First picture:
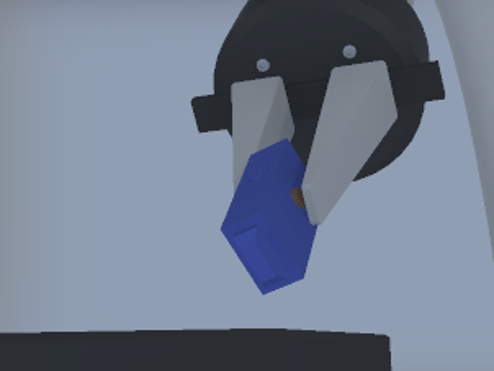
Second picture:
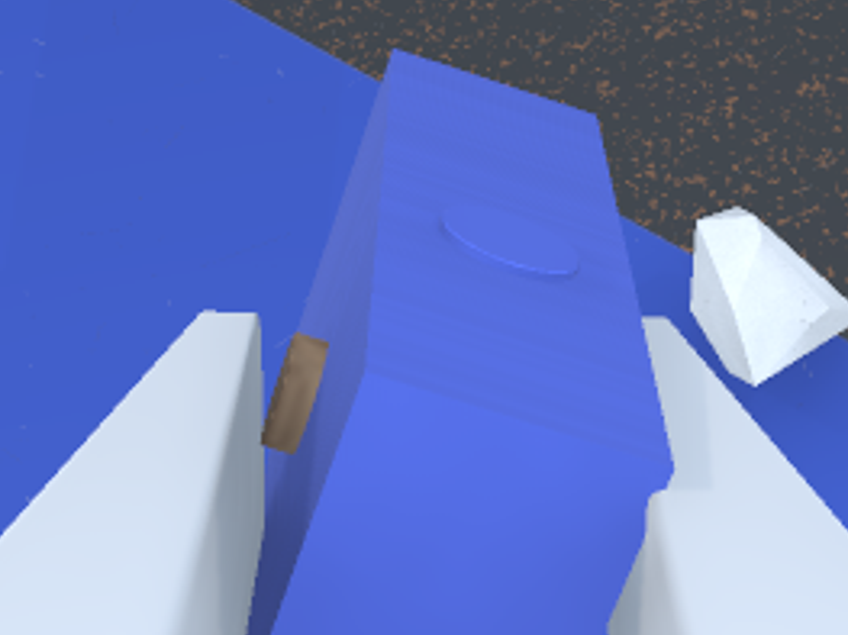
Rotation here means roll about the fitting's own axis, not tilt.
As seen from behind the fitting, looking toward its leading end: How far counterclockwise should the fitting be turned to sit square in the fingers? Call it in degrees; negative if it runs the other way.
18
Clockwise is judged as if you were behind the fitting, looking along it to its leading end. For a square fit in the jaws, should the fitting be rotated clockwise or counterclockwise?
Counterclockwise
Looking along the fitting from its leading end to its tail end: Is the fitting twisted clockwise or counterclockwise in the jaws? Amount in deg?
Counterclockwise, 18 deg
